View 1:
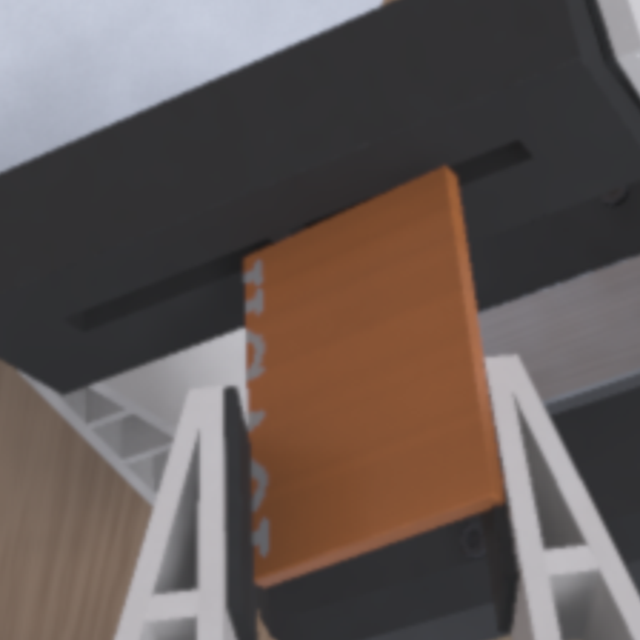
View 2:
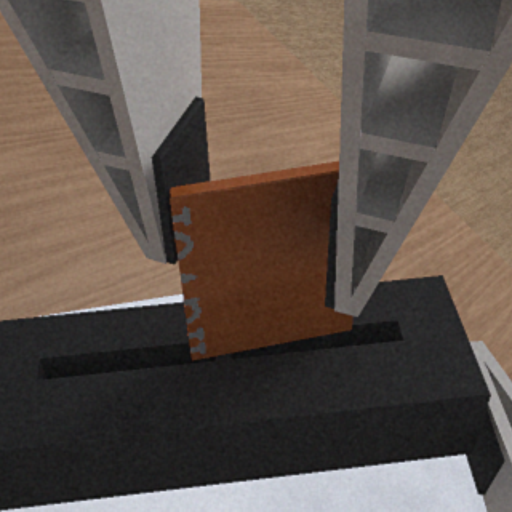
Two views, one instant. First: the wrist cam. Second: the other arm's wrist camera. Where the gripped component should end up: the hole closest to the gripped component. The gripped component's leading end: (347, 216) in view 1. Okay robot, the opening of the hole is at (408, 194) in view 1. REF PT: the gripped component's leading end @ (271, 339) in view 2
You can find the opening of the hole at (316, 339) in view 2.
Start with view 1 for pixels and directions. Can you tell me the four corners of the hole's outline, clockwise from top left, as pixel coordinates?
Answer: (287, 230), (519, 139), (534, 157), (306, 246)

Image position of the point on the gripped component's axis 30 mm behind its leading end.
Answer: (371, 519)

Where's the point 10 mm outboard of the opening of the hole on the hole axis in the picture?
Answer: (420, 284)

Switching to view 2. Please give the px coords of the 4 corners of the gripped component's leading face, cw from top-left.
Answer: (190, 349), (347, 319), (351, 330), (192, 361)

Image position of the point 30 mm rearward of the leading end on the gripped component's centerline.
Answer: (267, 189)

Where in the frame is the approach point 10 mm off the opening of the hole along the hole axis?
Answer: (318, 296)

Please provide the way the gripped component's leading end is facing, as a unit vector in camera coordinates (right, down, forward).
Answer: [0.03, 0.79, 0.61]

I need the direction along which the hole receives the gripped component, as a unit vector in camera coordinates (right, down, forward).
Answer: [0.02, 0.78, 0.62]

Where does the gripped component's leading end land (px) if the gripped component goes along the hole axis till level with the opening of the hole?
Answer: (271, 340)

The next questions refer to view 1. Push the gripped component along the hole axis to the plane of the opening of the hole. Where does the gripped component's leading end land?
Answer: (347, 214)

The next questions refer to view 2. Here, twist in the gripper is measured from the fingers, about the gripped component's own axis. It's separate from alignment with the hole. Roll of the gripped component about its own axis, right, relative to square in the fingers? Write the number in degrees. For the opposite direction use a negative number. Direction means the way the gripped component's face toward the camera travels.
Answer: 32

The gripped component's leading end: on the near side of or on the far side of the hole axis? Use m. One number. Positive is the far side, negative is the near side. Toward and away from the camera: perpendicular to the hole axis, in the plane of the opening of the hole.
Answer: -0.0005

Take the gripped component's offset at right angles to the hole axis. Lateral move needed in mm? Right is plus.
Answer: 6.6 mm

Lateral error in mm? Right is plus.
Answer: -6.6 mm

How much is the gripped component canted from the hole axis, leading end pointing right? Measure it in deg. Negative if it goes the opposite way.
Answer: 1

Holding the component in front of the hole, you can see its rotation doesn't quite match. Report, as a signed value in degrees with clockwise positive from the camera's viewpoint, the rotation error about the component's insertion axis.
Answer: -5 degrees

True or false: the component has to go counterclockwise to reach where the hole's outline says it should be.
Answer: False.

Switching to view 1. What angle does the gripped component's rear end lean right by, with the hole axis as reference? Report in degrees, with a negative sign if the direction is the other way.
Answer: -1
